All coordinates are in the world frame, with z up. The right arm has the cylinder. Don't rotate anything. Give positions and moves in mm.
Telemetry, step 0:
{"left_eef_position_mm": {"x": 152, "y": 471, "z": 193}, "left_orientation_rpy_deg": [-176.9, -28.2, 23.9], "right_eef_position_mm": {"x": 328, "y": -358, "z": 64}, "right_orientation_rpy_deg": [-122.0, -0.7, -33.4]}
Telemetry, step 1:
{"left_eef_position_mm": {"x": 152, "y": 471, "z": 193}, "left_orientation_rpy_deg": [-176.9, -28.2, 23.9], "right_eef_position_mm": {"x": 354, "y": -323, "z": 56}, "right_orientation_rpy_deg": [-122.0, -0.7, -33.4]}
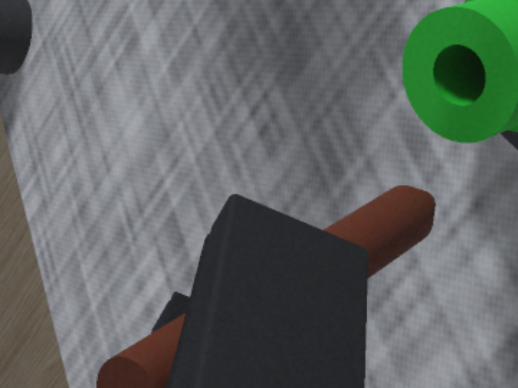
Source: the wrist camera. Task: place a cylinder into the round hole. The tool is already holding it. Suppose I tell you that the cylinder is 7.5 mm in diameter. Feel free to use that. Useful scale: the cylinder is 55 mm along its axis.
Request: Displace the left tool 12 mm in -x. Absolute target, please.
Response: {"x": 140, "y": 471, "z": 193}
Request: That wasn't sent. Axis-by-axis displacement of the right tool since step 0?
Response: {"x": 26, "y": 35, "z": -8}
